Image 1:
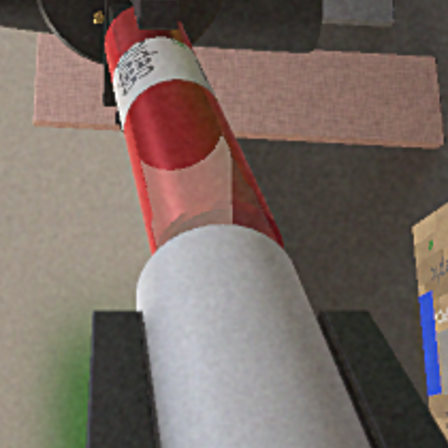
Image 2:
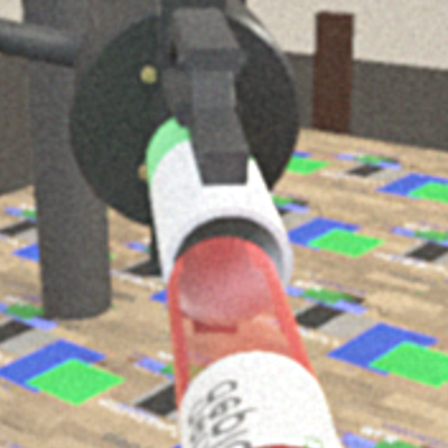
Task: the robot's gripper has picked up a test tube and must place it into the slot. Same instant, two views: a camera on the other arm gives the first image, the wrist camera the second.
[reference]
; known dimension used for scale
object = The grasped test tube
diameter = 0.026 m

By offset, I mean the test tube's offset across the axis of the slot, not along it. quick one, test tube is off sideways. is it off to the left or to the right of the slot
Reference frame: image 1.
to the right
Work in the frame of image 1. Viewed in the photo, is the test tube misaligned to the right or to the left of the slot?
Right
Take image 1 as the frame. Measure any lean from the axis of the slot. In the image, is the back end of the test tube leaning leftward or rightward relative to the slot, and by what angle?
Leftward, 1.6°
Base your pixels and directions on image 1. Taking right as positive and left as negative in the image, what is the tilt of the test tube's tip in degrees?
1.6°
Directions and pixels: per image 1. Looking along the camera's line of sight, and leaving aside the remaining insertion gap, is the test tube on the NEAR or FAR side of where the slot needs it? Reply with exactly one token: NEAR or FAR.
NEAR
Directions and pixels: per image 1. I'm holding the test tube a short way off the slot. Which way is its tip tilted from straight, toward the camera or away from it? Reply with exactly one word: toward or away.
away
